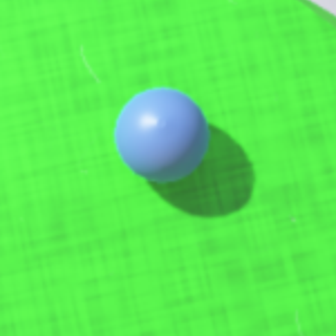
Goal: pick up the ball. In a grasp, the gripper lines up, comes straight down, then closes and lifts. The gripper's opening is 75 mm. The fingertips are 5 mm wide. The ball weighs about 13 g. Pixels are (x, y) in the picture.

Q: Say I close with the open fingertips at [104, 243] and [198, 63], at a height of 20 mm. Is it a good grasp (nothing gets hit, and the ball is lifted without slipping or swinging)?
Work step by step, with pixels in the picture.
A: Way in: clear.
The fingers overlap it by 14 mm from their tips.
Width at the pads: 33 mm
Once gripped, the pads press on it about 10° from head-on.
Weight: about 13 g
Center of mass: [162, 135], 0 mm horizontally from the middle of where it's gripped
The pads can hold that.
Answer: Yes
